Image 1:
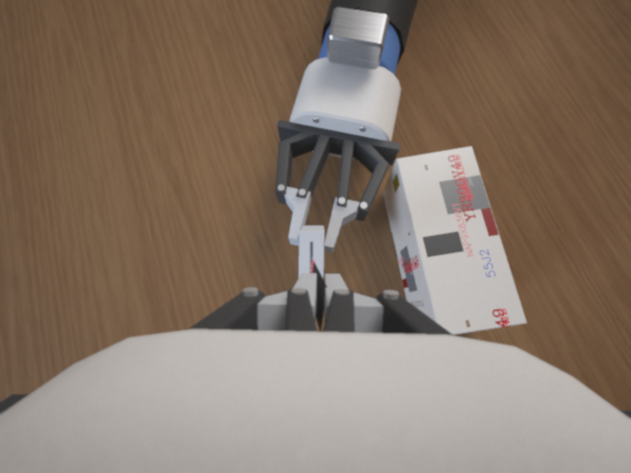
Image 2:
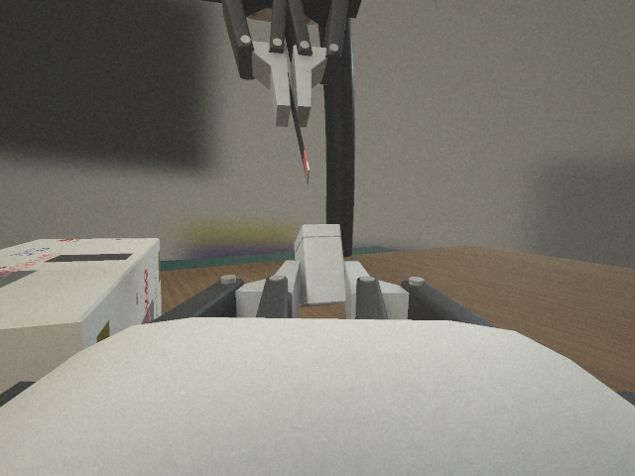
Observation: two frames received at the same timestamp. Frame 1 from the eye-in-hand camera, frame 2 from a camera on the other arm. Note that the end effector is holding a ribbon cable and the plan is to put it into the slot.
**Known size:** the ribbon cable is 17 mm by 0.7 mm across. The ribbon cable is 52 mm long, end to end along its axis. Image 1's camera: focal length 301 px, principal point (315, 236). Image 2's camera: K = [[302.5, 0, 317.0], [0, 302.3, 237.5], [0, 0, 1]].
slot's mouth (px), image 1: (311, 256)
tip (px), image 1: (310, 273)
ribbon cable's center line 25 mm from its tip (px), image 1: (315, 287)
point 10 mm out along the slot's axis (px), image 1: (310, 259)
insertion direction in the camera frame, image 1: [0.02, -0.14, 0.99]
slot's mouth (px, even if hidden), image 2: (314, 234)
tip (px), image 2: (308, 177)
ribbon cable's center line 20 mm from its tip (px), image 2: (300, 140)
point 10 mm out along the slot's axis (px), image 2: (313, 213)
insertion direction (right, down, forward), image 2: [0.08, 0.97, -0.24]
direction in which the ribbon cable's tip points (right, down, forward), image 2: [0.20, 0.96, -0.20]
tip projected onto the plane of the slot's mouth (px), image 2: (312, 236)
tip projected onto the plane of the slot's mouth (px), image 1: (311, 261)

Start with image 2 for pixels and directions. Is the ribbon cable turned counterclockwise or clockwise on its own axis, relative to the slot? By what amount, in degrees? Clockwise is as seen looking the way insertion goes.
7.0° clockwise

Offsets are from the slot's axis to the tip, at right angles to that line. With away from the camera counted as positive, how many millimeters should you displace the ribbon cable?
-3 mm

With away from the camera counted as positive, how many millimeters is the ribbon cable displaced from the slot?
3 mm

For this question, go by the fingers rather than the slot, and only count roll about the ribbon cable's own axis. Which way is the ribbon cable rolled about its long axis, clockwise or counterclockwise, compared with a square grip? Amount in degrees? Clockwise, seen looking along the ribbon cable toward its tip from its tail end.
6.9° clockwise

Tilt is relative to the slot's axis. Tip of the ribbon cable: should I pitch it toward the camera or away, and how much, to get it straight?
Toward, 2.4°

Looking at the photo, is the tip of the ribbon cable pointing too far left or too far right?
It's pointing too far right.

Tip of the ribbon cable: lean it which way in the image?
Left

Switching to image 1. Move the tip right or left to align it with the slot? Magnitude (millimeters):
0 mm
